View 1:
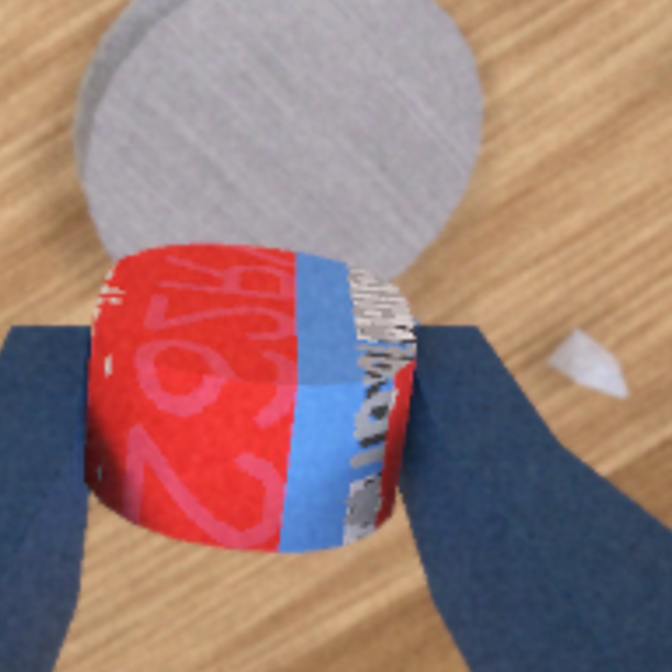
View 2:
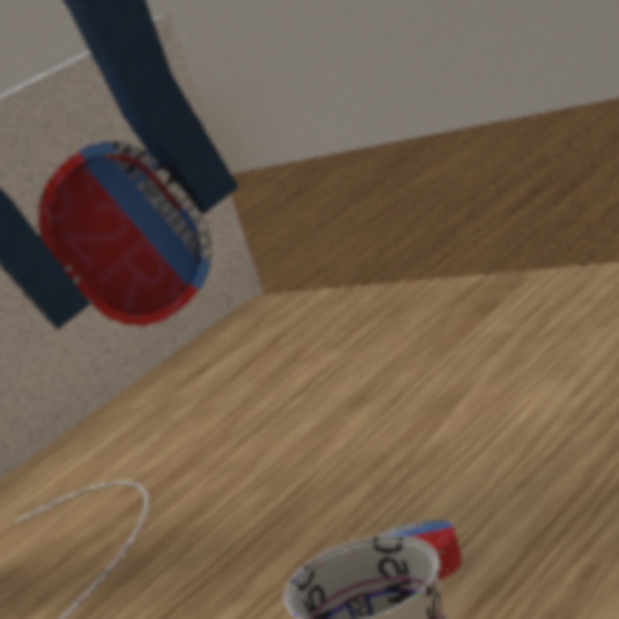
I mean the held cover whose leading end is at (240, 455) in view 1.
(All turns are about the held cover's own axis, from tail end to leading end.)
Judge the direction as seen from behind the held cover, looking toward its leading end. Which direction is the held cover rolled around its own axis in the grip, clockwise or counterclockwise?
Clockwise

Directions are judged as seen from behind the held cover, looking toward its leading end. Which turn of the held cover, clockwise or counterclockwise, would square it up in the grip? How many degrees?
4 deg counterclockwise

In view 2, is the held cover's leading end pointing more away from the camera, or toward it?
Toward

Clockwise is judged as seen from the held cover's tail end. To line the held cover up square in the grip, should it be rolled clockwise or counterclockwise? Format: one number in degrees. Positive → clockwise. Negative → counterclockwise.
-4
